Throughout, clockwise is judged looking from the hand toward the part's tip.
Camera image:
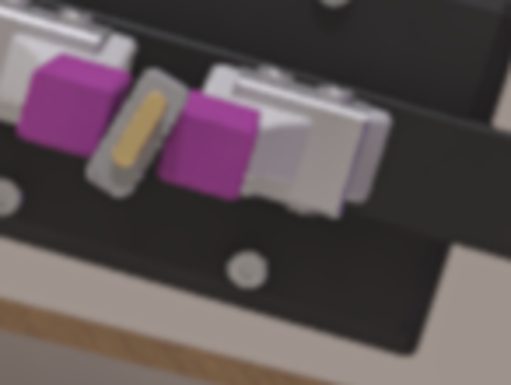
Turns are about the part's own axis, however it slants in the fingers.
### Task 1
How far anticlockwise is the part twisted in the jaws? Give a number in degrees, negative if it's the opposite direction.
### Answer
15
